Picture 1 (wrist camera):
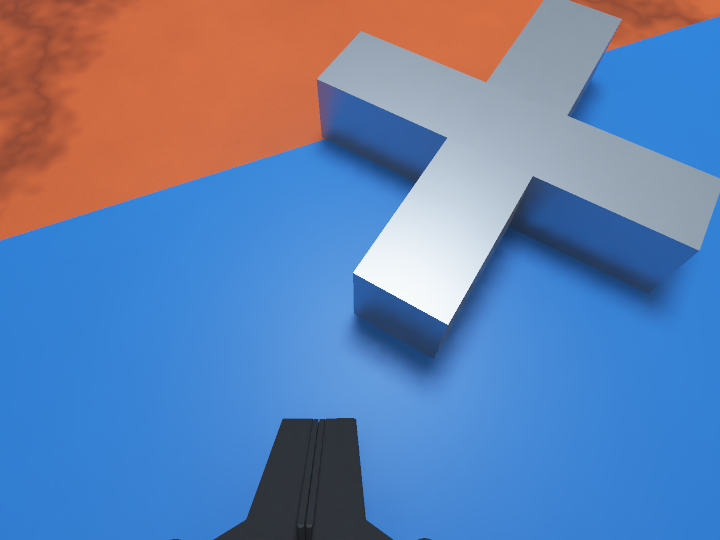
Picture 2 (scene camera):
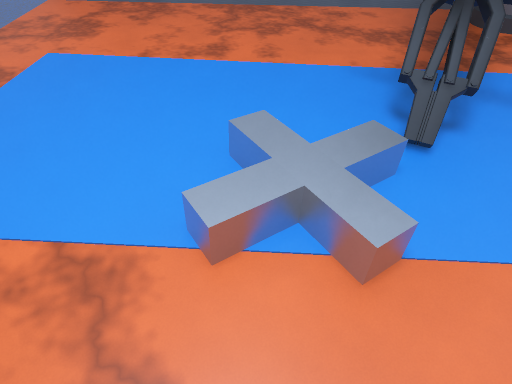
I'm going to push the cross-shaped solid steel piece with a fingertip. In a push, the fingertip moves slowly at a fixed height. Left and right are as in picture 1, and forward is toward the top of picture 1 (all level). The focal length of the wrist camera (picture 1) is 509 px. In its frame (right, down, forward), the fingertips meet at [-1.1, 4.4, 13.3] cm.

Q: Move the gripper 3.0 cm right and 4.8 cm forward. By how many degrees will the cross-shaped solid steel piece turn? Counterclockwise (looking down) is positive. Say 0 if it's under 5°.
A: 0

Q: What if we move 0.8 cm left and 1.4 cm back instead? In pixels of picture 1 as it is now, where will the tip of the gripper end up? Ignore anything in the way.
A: [286, 497]

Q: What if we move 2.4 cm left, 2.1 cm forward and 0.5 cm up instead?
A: [232, 352]

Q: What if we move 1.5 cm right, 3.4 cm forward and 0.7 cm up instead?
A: [376, 308]

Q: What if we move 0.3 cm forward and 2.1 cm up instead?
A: [314, 408]
